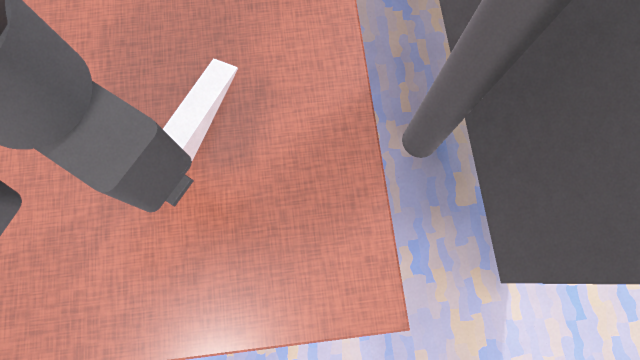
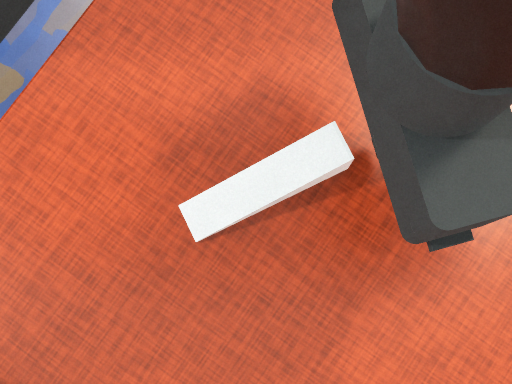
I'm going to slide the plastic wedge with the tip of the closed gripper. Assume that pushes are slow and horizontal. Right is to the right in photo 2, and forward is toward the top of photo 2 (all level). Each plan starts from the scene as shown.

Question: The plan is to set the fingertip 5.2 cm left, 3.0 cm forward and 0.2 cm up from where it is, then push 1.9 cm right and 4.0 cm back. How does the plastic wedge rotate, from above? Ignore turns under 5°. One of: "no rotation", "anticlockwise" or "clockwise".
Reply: clockwise

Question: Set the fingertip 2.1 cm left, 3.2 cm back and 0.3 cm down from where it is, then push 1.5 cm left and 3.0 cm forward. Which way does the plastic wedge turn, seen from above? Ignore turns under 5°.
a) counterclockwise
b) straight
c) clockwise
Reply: a

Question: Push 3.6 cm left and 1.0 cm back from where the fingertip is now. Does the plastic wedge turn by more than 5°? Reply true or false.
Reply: false

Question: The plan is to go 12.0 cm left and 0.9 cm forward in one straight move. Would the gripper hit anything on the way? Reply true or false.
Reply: true

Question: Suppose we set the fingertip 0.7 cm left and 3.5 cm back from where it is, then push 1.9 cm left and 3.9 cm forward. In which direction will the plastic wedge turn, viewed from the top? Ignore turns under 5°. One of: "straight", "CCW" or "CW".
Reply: CCW
